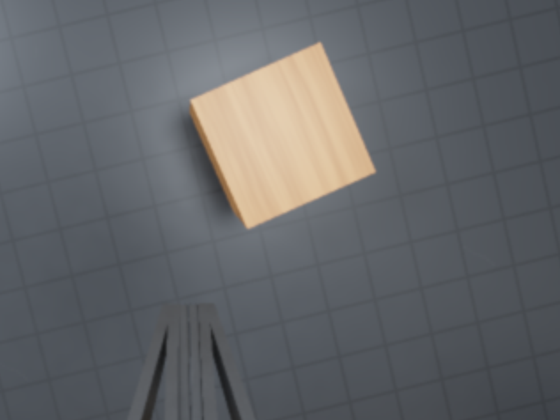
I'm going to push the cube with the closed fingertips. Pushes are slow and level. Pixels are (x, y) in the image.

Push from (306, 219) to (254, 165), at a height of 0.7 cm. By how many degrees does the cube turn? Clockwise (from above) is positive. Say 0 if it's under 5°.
22
